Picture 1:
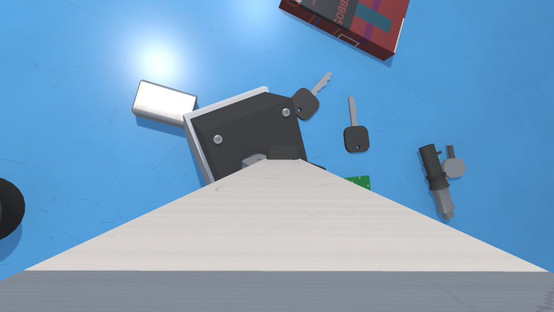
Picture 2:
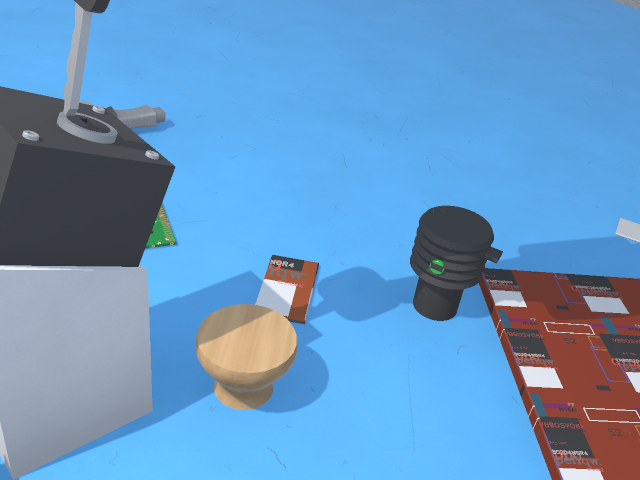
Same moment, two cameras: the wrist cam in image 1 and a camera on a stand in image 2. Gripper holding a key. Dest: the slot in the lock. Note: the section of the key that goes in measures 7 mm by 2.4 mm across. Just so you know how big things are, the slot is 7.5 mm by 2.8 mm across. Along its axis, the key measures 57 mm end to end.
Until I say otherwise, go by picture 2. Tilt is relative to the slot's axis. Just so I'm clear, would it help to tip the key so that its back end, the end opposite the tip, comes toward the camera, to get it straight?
No
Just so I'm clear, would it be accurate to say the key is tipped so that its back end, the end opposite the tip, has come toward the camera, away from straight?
Yes
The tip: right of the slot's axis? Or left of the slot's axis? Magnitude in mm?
6.0 mm left
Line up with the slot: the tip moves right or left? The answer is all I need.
Right
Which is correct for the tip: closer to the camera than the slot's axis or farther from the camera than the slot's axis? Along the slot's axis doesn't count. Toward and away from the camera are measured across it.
Closer
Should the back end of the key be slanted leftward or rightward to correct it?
It should be slanted rightward.
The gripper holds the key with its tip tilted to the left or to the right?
The tip is tilted to the right.
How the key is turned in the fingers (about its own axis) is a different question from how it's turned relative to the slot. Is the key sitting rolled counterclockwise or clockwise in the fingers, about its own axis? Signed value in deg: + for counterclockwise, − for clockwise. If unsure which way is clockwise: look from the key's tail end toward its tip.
9.6
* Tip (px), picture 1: (247, 160)
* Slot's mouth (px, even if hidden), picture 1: (259, 171)
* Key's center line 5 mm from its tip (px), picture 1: (250, 162)
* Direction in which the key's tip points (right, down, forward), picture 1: [-0.35, -0.13, 0.93]
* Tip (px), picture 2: (68, 114)
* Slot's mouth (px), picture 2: (88, 123)
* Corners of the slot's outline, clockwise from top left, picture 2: (79, 117), (87, 119), (98, 129), (90, 127)
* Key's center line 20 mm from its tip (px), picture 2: (78, 45)
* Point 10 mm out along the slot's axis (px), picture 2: (98, 92)
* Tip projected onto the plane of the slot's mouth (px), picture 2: (65, 123)
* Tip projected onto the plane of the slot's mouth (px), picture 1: (245, 158)
